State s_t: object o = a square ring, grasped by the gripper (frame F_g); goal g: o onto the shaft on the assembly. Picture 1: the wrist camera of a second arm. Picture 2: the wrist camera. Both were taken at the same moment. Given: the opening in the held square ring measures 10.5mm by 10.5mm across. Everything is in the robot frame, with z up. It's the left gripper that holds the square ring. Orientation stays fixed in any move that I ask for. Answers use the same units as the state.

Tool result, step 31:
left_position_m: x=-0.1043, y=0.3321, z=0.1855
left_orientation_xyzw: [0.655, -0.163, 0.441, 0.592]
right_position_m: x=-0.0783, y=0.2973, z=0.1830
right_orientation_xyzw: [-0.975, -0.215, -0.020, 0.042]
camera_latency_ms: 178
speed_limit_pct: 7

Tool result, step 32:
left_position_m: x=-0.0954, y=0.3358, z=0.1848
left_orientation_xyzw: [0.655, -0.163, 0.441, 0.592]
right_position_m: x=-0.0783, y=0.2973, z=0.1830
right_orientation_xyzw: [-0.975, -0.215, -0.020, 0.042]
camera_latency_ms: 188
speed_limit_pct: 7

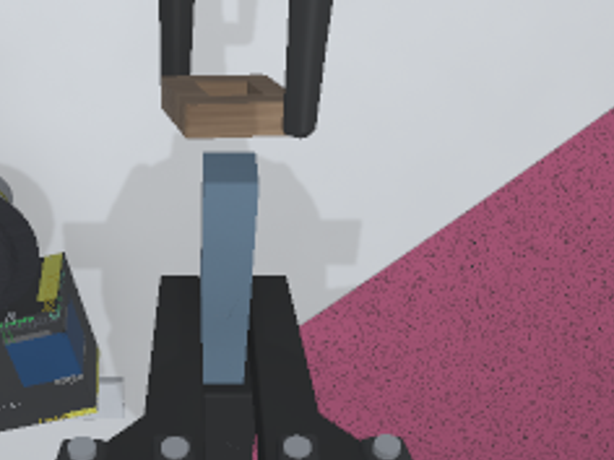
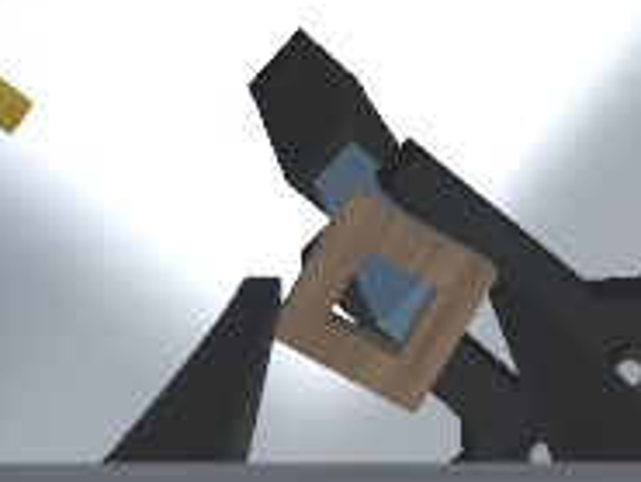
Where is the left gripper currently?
x=-0.0954, y=0.3358, z=0.1848

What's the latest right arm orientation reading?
[-0.975, -0.215, -0.020, 0.042]

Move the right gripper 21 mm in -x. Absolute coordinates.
x=-0.0993, y=0.2973, z=0.1830
